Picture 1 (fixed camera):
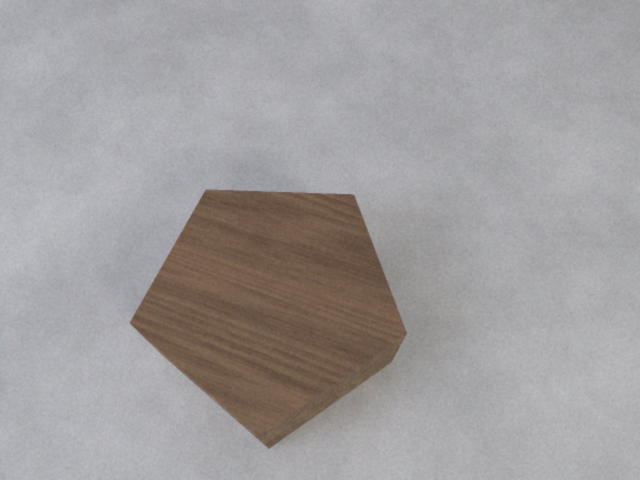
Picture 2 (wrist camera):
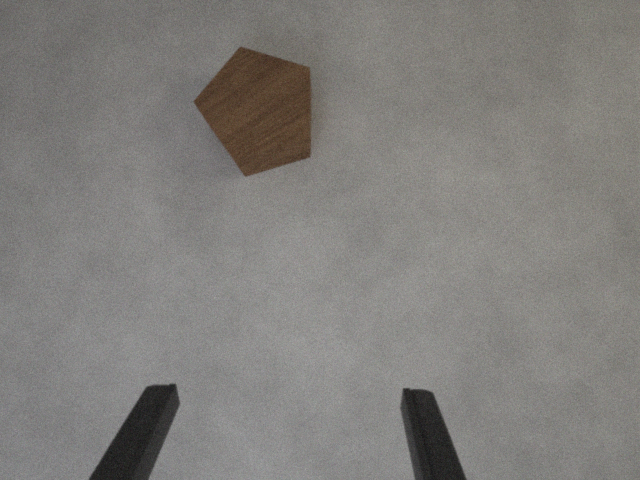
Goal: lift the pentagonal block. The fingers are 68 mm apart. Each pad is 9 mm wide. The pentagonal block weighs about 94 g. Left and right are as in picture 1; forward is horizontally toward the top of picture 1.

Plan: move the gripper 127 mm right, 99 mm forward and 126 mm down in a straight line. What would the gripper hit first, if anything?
The pentagonal block
